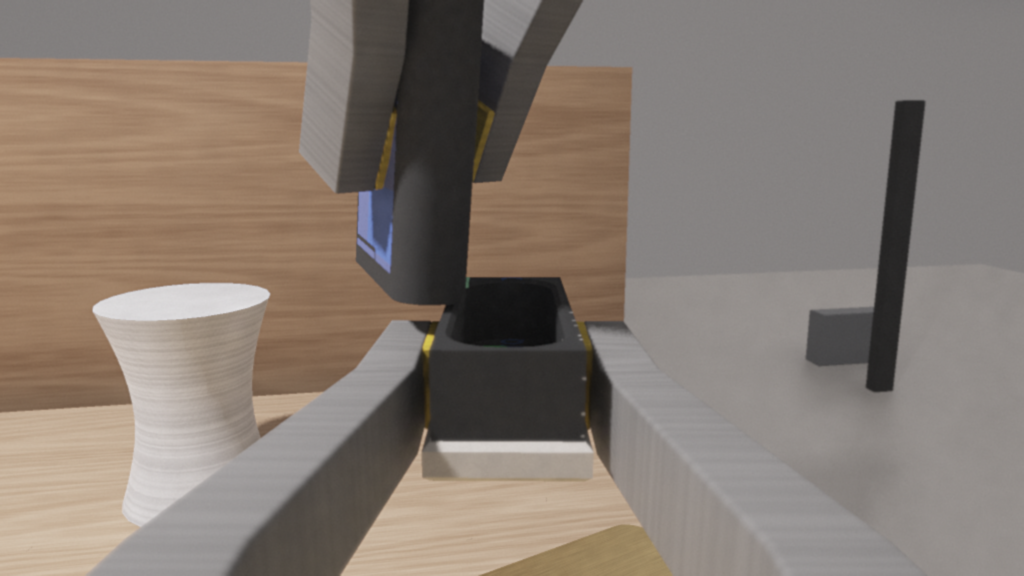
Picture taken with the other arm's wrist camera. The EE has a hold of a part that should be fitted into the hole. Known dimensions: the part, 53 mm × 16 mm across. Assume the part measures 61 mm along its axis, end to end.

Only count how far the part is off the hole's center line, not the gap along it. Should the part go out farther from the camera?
No

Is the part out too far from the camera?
Yes

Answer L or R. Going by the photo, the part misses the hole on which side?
L

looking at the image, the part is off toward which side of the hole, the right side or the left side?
the left side

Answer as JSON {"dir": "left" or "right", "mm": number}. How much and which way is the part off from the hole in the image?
{"dir": "left", "mm": 23.0}

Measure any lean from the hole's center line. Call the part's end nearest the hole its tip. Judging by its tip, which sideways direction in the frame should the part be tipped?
Right

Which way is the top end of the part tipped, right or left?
It's tipped right.
